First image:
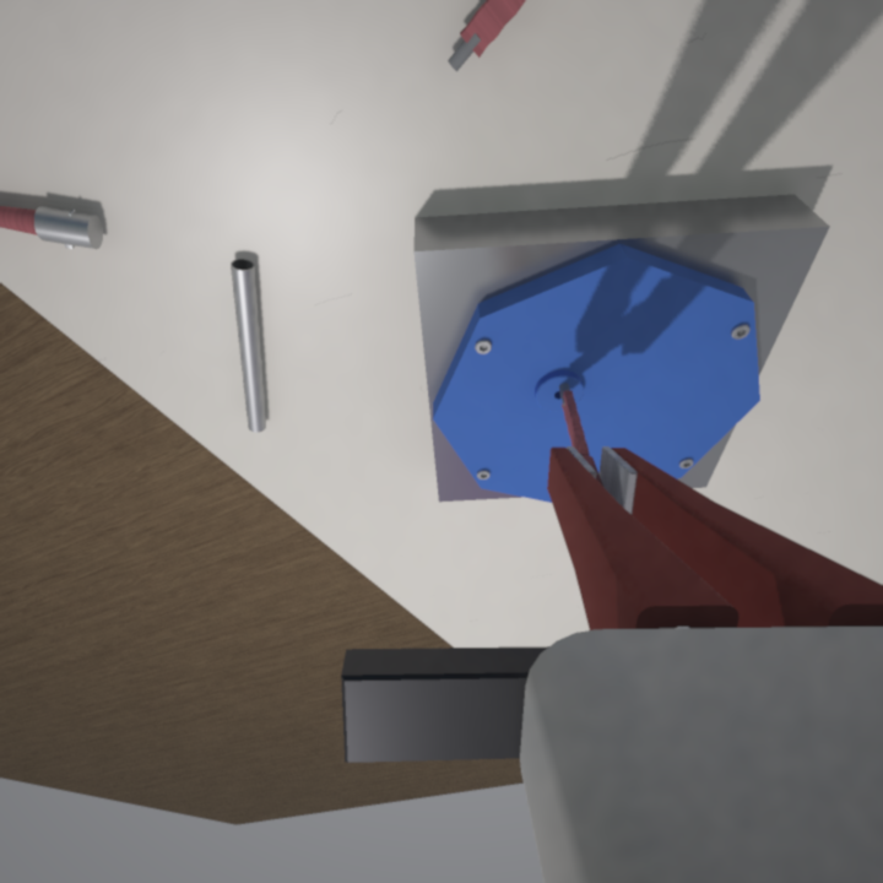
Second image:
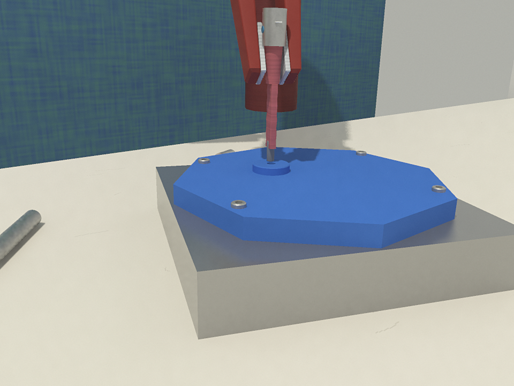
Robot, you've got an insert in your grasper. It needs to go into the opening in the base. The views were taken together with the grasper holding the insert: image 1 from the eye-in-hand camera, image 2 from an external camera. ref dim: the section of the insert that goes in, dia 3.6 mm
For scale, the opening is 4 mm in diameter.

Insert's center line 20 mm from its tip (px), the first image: (574, 426)
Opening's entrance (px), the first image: (559, 395)
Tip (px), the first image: (563, 386)
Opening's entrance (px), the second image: (271, 163)
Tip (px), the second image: (270, 160)

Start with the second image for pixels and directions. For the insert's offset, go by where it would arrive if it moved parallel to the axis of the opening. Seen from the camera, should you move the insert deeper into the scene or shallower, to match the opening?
Shallower

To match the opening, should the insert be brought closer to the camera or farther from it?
Closer
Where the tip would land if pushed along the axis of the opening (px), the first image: (563, 386)
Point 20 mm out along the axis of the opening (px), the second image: (272, 119)
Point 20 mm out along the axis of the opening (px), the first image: (570, 435)
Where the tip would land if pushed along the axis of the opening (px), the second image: (270, 161)
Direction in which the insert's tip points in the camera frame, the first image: [-0.03, -0.73, 0.68]

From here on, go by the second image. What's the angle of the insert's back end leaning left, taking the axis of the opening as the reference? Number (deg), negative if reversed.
0
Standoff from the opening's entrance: 0.2 mm
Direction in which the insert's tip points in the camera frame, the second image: [-0.03, 0.96, 0.29]

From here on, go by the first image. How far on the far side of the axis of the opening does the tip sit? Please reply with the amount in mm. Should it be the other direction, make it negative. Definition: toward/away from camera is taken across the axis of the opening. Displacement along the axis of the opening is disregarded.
-3.7
